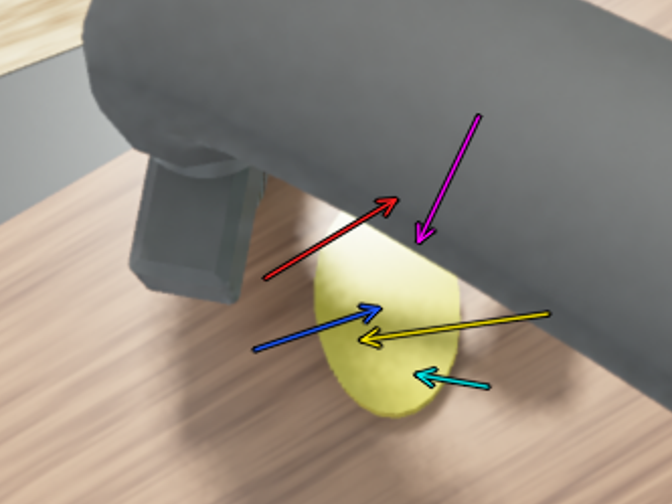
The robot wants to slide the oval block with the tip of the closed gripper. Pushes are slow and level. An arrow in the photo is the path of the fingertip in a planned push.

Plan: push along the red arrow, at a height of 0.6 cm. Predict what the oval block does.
It slides, and turns clockwise by about 35° (seen from above).
